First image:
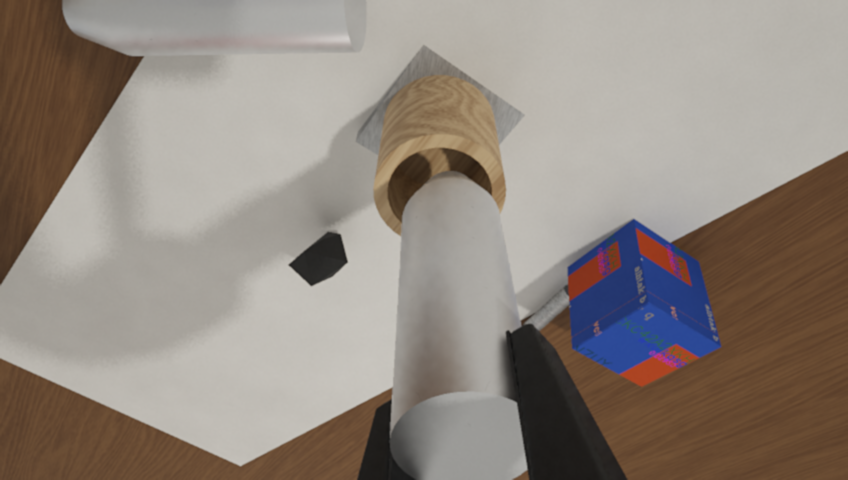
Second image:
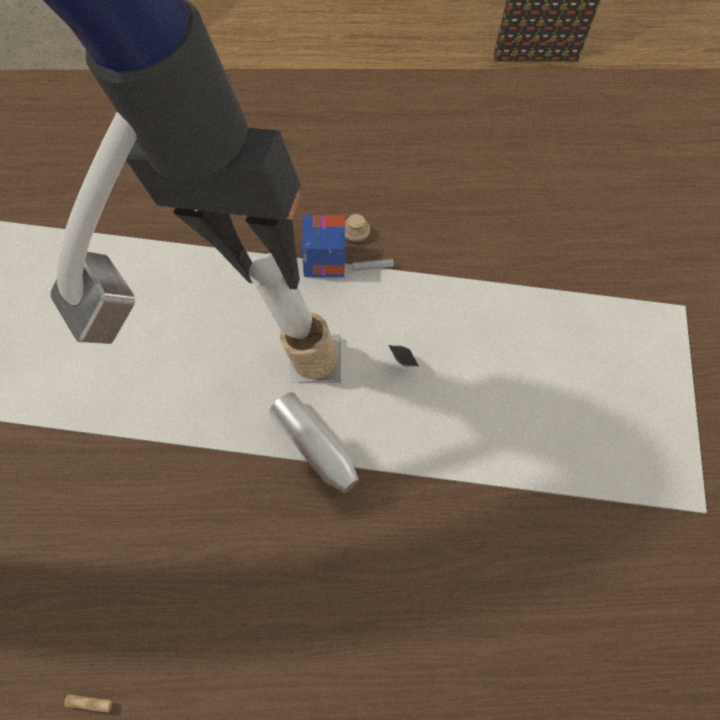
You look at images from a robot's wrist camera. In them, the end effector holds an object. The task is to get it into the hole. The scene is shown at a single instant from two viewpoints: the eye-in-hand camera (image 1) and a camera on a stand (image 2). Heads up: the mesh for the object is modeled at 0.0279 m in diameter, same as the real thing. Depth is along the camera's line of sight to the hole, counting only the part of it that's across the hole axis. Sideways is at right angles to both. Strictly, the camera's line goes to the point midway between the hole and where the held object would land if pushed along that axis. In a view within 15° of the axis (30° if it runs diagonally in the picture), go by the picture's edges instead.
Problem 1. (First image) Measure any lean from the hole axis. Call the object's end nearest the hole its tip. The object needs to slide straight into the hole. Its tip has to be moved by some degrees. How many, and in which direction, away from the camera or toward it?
2 degrees, toward the camera.
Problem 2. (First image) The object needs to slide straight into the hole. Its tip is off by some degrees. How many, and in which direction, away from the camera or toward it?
2 degrees, away from the camera.
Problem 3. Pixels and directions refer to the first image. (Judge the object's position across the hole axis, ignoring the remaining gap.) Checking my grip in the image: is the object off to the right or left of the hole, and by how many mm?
Right, 3 mm
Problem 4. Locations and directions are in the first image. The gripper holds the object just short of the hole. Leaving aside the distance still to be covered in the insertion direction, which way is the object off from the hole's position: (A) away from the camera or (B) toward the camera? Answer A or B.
B
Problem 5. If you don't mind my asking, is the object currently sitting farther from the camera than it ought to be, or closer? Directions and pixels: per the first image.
closer
